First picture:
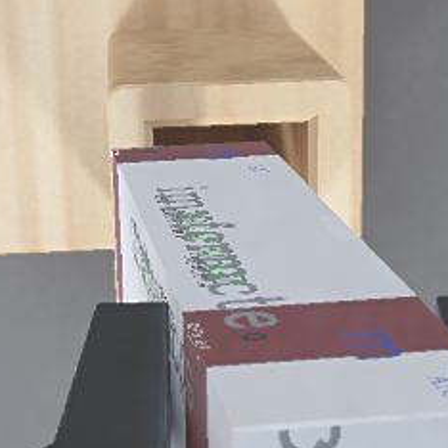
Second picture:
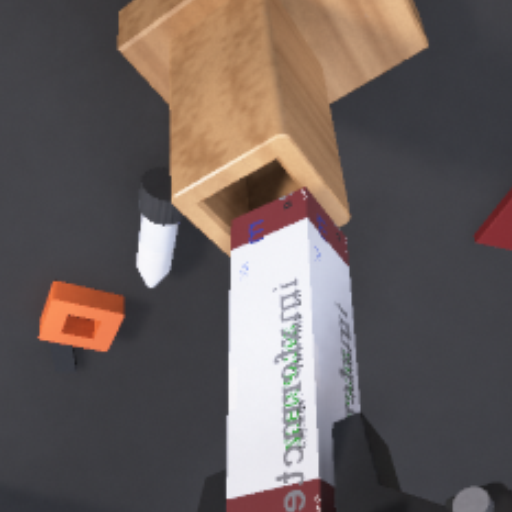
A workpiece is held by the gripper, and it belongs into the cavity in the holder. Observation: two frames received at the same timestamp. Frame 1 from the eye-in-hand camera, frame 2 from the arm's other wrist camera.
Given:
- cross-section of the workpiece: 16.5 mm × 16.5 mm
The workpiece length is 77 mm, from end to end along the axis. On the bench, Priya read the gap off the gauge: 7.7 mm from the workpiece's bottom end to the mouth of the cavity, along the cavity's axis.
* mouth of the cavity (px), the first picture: [233, 202]
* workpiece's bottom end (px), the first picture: [189, 219]
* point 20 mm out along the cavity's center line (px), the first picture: [249, 249]
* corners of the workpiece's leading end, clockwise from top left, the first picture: [111, 148], [263, 140], [264, 286], [117, 296]
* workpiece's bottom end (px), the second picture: [290, 228]
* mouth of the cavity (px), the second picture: [263, 211]
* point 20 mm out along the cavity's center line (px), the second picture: [272, 287]
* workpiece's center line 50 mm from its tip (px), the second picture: [297, 465]
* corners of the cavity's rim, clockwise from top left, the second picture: [202, 204], [276, 162], [322, 217], [252, 253]
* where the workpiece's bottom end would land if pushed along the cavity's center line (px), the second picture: [286, 200]
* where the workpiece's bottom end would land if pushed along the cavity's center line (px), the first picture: [186, 202]

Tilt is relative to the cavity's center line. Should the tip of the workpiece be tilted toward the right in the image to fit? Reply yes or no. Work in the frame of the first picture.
yes

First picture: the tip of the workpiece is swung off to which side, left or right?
left

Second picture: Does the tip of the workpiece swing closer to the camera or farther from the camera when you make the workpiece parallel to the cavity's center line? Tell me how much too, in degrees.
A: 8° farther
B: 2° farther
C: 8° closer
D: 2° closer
B

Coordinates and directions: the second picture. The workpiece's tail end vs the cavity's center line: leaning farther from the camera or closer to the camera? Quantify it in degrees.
farther, 2°

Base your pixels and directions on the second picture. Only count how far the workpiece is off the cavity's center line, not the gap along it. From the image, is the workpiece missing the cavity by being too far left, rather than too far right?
No

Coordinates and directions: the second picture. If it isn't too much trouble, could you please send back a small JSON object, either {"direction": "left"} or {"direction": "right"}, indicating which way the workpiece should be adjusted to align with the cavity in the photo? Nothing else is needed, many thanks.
{"direction": "left"}
